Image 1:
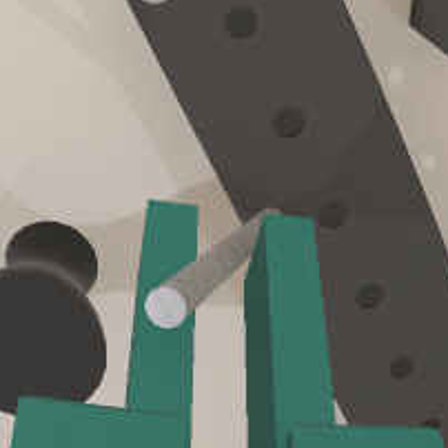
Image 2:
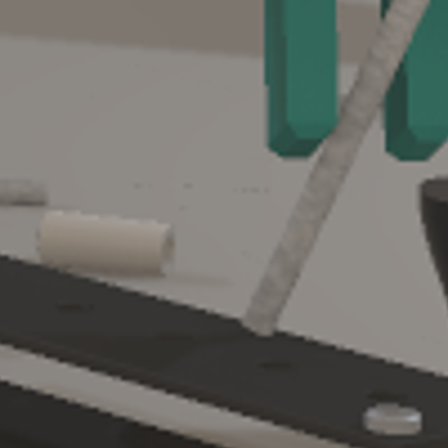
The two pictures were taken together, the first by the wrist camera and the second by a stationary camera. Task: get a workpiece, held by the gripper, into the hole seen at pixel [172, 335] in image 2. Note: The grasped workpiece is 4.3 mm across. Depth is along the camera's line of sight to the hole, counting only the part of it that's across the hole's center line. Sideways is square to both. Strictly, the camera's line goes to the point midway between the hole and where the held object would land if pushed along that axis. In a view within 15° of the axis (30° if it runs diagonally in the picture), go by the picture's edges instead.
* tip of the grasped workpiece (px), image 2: (256, 327)
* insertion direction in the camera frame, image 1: [-0.07, -0.26, 0.96]
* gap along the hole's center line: 1.0 mm
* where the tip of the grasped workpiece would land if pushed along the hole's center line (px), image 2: (256, 334)
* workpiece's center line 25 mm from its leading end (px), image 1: (241, 244)
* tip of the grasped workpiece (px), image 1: (270, 219)

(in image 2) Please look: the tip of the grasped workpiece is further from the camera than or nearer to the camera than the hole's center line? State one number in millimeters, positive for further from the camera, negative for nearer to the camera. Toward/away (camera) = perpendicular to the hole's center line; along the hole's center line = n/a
3.7

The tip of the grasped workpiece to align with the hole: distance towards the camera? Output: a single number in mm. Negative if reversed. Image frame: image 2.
3.7

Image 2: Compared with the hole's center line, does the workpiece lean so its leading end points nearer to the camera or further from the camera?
further

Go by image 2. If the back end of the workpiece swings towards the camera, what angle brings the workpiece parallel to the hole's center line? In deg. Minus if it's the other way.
-8
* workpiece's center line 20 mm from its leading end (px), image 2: (319, 194)
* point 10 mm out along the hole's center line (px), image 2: (176, 259)
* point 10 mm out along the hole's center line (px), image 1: (344, 237)
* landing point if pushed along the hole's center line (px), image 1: (270, 217)

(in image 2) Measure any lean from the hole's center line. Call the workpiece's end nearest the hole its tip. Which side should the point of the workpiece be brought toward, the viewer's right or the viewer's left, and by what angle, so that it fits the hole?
The viewer's right, 21°
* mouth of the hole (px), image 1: (332, 215)
